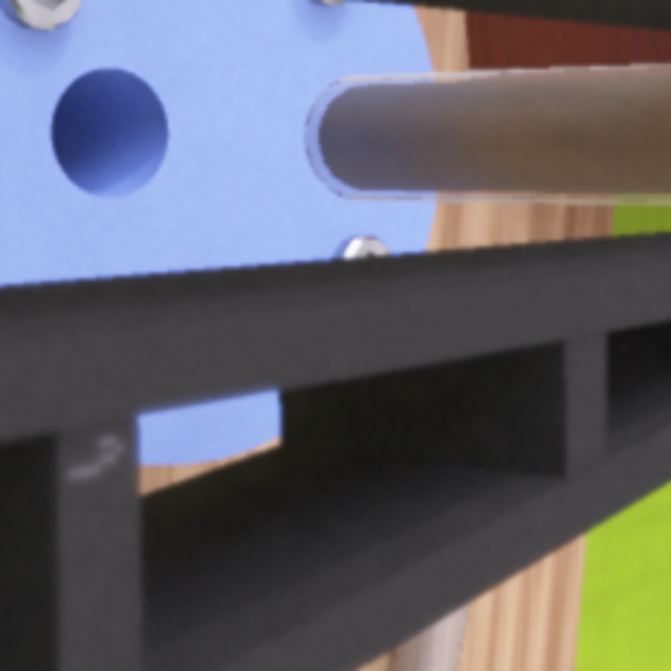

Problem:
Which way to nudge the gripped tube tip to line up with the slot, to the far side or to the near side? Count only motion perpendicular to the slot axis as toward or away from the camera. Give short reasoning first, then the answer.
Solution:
Leading end at [348, 138], slot at [111, 132]
Gap along the axis ≈ 24.8 mm
Pushed straight in, it lands at [144, 140]
Its miss has a component of 32.9 px to the far side
Scale that way ≈ 10.22 px/mm
Offset = 32.9 / 10.22 = 3.2 mm
So: Near side
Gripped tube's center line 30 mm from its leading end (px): [649, 134]
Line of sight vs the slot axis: 36 deg
